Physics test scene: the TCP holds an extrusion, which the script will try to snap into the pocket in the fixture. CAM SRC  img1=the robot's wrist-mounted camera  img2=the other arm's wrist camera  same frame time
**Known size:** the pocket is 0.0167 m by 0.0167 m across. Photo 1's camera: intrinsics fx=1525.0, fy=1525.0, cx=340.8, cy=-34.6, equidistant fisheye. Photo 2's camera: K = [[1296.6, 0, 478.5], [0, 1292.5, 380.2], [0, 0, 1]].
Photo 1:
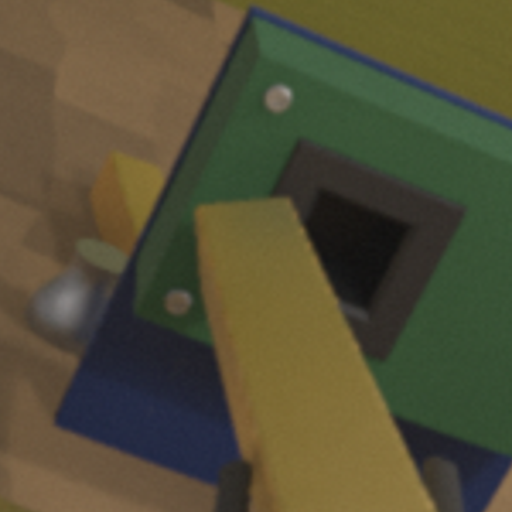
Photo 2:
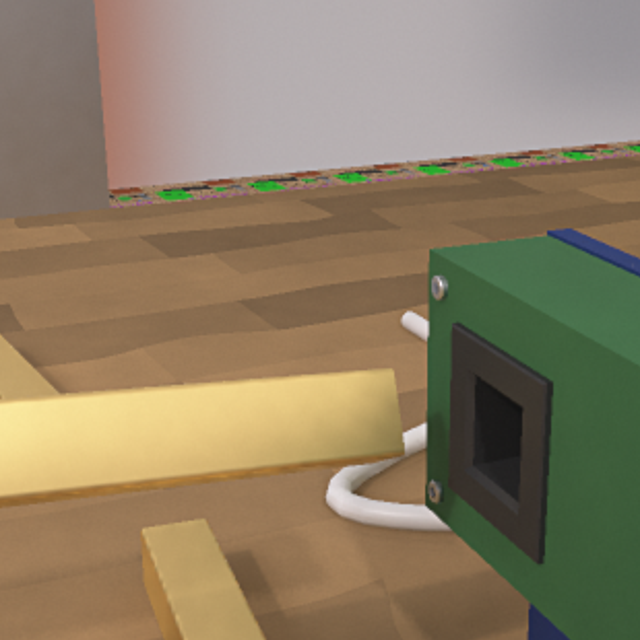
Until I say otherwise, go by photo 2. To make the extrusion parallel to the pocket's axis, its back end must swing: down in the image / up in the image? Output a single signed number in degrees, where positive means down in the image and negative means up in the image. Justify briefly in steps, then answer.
Tip at x=380, y=416
50 mm back along its center line: x=87, y=446
If it were straight, that would be at x=86, y=468
The difference has a component of 21.4 px up in the image
At about 6.46 px/mm, that's 21.4 / 6.46 = 3.3 mm
Its back end leans asin(3.3 / 50) = 4° that way, so its tip points down in the image
So: 4
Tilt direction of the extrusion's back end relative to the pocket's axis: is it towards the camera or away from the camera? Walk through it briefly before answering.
If it were straight, the extrusion would be seen about 68° from end-on
It's seen about 64° from end-on
Its back end leans 68 - 64 = 4° towards the camera, so its tip points away from the camera
So: Towards
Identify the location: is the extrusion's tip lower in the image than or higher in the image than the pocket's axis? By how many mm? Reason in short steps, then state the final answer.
Tip at x=380, y=416, pocket at x=491, y=440
Gap along the axis ≈ 11.8 mm
Pushed straight in, it lands at x=441, y=406
Its miss has a component of 42.5 px up in the image
Scale that way ≈ 5.84 px/mm
Offset = 42.5 / 5.84 = 7.3 mm
So: 7.3 mm higher
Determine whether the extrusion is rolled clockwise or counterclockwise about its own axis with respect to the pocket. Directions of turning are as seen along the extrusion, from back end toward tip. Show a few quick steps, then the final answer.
Across its tip, its midline runs from x=374, y=374 to x=386, y=459
Matched to the pocket, that would run from x=384, y=376 to x=377, y=456
So it's rolled about 29° counterclockwise
So: Counterclockwise
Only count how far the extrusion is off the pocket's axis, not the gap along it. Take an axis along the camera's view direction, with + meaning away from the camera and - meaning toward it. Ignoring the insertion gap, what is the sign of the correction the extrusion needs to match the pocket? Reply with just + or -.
-
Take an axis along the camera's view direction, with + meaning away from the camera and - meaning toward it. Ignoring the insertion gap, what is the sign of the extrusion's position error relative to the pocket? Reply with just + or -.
+
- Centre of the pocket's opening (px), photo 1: x=344, y=255
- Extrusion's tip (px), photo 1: x=245, y=246
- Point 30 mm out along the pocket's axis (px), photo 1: x=365, y=334
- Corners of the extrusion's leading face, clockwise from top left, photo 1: x=194, y=205, x=290, y=196, x=296, y=285, x=202, y=295
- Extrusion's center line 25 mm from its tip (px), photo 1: x=265, y=303
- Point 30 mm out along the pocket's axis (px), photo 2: x=321, y=473
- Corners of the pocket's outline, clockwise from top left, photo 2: x=469, y=376, x=519, y=411, x=515, y=506, x=467, y=466
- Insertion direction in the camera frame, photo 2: [0.88, -0.15, 0.45]
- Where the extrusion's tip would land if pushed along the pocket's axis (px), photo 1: x=242, y=218
